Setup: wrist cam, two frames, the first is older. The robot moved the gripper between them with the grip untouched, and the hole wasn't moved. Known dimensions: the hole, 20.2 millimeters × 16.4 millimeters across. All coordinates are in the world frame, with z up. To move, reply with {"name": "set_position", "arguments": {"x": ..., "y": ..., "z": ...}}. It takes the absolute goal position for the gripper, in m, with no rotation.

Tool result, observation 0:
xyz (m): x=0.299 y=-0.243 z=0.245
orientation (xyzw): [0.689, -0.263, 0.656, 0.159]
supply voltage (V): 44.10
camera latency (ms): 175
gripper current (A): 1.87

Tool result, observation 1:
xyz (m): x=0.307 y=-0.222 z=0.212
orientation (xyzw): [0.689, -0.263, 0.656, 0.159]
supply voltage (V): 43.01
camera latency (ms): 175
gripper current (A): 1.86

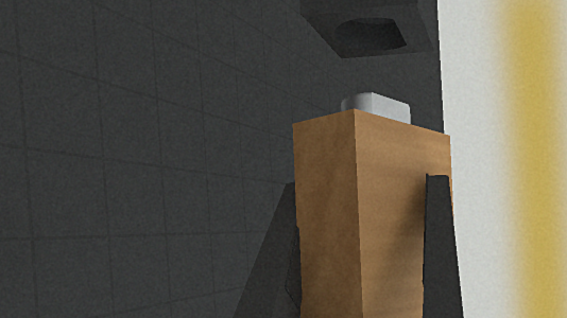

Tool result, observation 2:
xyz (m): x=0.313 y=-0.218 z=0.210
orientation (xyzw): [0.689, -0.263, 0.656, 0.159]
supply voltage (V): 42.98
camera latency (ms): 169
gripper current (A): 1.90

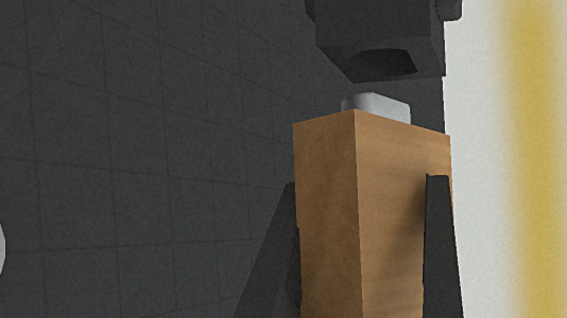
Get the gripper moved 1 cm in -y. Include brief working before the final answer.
Now at x=0.313 y=-0.218 z=0.210
Move by x=0.000 y=-0.010 z=0.000
x: 0.313 + 0.000 = 0.313
y: -0.218 - 0.010 = -0.228
z: 0.210 + 0.000 = 0.210
So: {"name": "set_position", "arguments": {"x": 0.313, "y": -0.228, "z": 0.210}}

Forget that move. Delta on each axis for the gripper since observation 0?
x=0.014 y=0.025 z=-0.035

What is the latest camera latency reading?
169 ms
